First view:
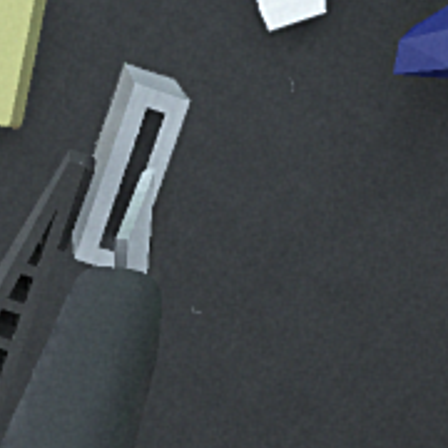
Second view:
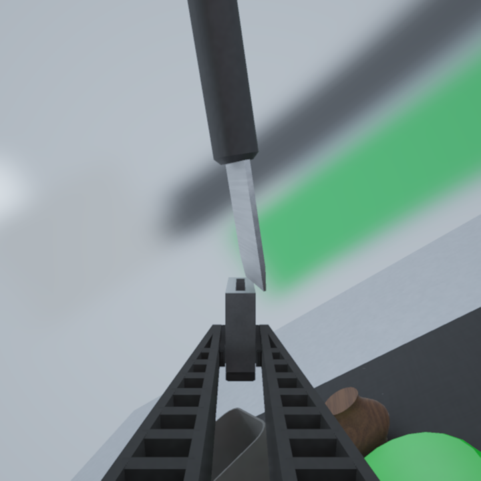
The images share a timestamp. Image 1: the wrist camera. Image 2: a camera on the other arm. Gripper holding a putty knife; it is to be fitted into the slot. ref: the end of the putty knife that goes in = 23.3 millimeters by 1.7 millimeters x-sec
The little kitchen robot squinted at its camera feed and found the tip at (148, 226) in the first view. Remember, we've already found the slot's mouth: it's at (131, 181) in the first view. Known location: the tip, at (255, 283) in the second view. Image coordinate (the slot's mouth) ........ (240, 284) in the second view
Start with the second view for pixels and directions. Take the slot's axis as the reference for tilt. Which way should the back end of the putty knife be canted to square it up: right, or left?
It should be canted right.
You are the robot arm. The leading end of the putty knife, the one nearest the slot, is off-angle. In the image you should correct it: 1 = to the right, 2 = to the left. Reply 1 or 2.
2
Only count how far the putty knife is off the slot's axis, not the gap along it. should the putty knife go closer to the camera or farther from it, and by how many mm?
farther from the camera, 6 mm
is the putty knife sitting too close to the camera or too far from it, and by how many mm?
too close to the camera, 6 mm
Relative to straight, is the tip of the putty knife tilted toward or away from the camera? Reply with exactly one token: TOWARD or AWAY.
AWAY
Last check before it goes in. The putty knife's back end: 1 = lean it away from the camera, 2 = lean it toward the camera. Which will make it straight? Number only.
1
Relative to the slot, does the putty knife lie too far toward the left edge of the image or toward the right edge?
It lies too far toward the right edge.
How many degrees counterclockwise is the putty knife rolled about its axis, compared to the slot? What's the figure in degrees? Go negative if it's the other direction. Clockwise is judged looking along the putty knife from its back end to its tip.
15
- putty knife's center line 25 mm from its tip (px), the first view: (129, 279)
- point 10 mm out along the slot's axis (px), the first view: (135, 194)
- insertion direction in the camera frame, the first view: [-0.01, -0.28, 0.96]
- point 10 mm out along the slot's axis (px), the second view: (240, 256)
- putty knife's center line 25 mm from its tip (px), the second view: (243, 210)
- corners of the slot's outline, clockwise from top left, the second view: (236, 278), (244, 278), (245, 291), (235, 291)
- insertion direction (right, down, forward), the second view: [0.00, 1.00, 0.06]
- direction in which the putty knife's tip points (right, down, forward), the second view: [0.15, 0.97, 0.19]
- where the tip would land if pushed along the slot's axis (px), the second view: (255, 287)
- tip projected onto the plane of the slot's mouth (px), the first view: (147, 224)
